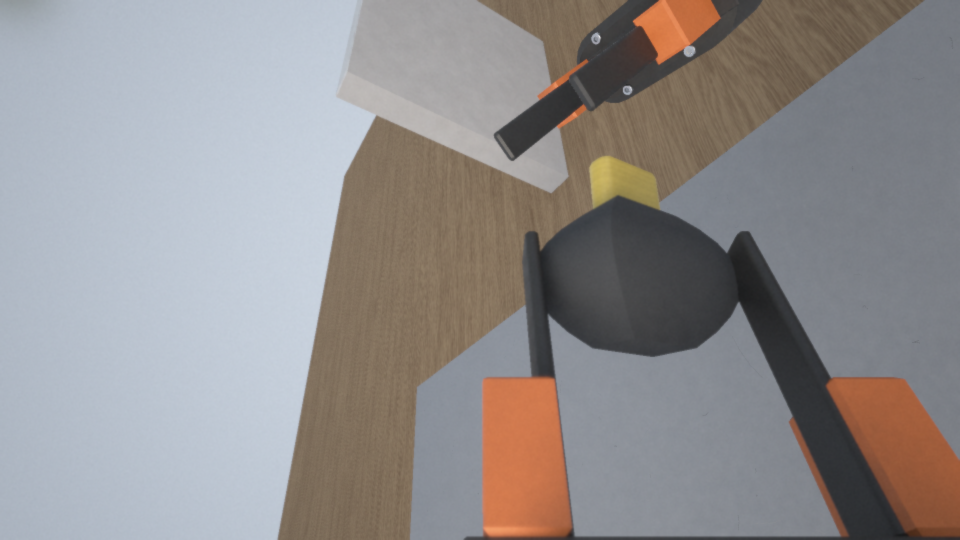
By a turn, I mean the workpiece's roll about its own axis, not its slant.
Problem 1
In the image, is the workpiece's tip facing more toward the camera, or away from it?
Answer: Away

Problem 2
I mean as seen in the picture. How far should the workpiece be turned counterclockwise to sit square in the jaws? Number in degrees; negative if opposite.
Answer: 31
